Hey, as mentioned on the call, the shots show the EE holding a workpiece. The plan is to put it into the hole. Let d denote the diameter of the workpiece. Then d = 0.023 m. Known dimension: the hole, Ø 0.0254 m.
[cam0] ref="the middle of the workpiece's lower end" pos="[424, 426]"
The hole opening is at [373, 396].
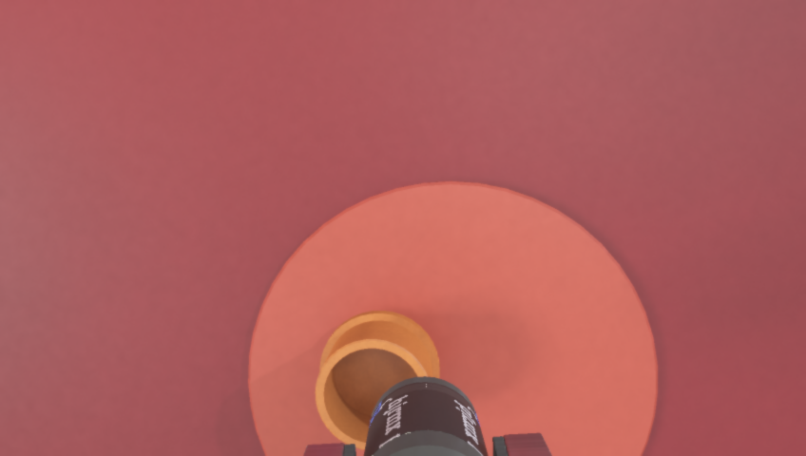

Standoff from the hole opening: 28 mm
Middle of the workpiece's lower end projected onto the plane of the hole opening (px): [426, 380]
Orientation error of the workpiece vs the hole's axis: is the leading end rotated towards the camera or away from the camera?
Away
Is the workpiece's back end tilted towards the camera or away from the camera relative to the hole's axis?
Towards
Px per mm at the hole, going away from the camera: 3.7
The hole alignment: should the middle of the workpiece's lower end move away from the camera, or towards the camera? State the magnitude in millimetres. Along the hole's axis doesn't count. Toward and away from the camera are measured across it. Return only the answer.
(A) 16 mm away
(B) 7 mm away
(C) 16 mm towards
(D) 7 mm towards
B
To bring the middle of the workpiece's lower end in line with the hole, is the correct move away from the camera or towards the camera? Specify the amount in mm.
Away, 7 mm
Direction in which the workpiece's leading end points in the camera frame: [0.02, -0.06, 1.00]
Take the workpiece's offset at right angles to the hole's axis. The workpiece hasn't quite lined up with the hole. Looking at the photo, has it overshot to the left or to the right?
It has overshot to the right.
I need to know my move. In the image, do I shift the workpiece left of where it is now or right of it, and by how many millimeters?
Left of it, 13 mm
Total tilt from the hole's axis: 4.6°
